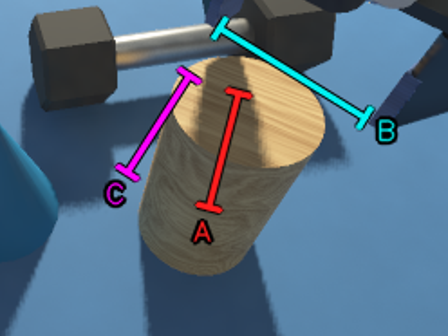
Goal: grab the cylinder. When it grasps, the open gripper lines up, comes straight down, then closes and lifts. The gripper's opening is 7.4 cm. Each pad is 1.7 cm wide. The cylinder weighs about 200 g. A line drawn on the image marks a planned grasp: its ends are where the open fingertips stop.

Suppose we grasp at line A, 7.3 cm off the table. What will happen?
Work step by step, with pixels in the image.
Open fingertips: (209, 207) and (238, 93)
Way in: clear.
The fingers overlap it by 3.0 cm from their tips.
Width at the pads: 6.3 cm
Once gripped, the pads press on it head-on.
Weight: about 200 g
Center of mass: (215, 173), 0.2 cm horizontally from the middle of where it's gripped
The pads can hold that.
Answer: It's held firmly, and lifts cleanly.
